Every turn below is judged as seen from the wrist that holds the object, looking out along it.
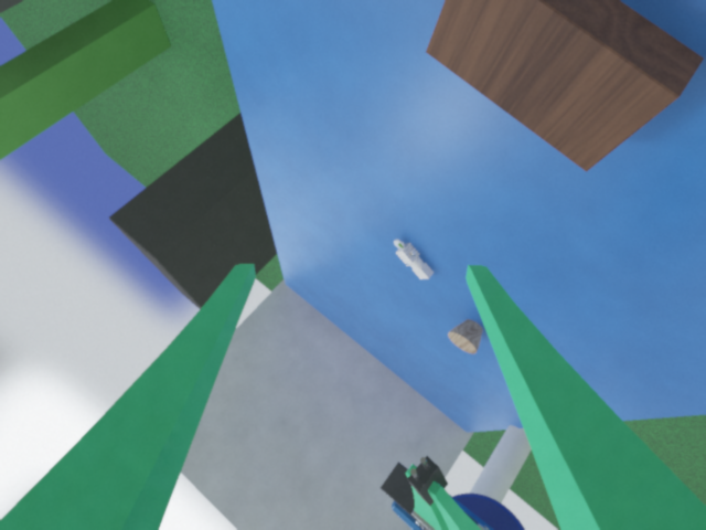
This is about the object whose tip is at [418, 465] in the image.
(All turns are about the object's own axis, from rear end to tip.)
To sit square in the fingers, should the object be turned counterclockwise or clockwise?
clockwise
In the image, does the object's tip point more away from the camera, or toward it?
toward
